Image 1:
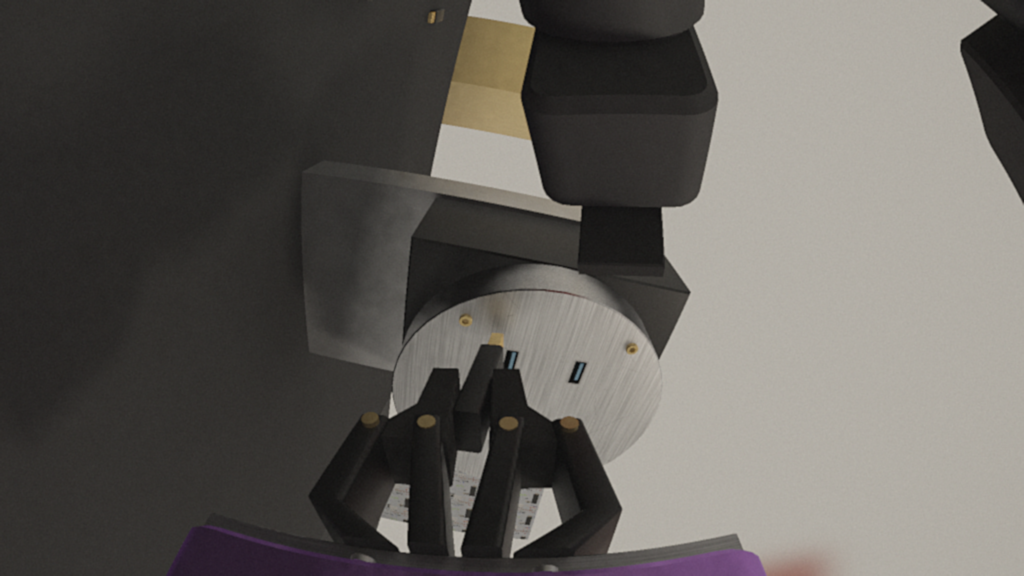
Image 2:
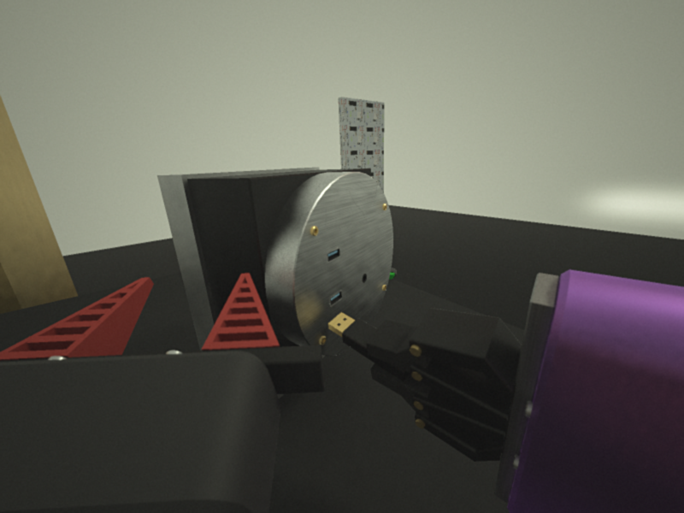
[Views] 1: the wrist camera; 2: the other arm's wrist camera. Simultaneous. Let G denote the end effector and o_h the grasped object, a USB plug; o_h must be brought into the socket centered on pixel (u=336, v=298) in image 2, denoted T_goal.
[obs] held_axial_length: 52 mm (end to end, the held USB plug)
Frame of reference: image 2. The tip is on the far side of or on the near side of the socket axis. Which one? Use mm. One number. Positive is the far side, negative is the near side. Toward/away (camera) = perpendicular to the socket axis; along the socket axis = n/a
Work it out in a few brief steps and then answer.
Image 2: tip at (335, 320), socket at (336, 298)
Image 1: tip at (497, 346), socket at (509, 362)
Let g be the gap along the axis, d the offset away from image 2's camera, and s the offset downward in image 2
s ≈ 13.2 mm
In image 2 it looks 2.8 mm out along the axis: 0.85 g + 0.53 d - 0.02 s = 2.8
In image 1 it looks -4.9 mm across the axis (right is positive): -0.71 d - 0.7 s = -4.9
Solving: g = 7.4 mm, d = -6.1 mm
Answer: -6.1

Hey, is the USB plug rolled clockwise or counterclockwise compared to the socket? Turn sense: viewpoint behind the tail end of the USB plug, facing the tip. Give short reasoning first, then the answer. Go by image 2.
Across its tip, its midline runs from (328, 326) to (341, 314)
Matched to the socket, that would run from (328, 324) to (341, 316)
So it's rolled about 12° counterclockwise
Answer: Counterclockwise

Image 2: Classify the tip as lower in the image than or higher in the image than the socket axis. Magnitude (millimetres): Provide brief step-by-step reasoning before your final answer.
Tip at (335, 320), socket at (336, 298)
Gap along the axis ≈ 7.6 mm
Pushed straight in, it lands at (325, 316)
Its miss has a component of 21.2 px toward the bottom of the picture
Scale that way ≈ 1.6 px/mm
Offset = 21.2 / 1.6 = 13.2 mm
Answer: Lower, 13.2 mm

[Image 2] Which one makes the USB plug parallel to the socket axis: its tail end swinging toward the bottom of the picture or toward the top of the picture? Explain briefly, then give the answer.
Tip at (335, 320)
20 mm back along its center line: (361, 336)
If it were straight, that would be at (363, 329)
The difference has a component of 7.0 px toward the bottom of the picture
At about 1.82 px/mm, that's 7.0 / 1.82 = 3.8 mm
Its tail end leans asin(3.8 / 20) = 11° that way, so its tip points toward the top of the picture
Answer: Up
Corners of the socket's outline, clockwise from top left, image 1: (506, 349), (519, 351), (512, 374), (501, 372)
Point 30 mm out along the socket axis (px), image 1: (508, 413)
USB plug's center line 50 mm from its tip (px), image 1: (467, 429)
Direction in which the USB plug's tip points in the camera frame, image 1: [0.14, -0.35, 0.93]
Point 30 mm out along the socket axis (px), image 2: (377, 309)
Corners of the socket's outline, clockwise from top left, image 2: (330, 298), (341, 290), (341, 297), (330, 305)
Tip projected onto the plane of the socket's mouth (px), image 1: (498, 335)
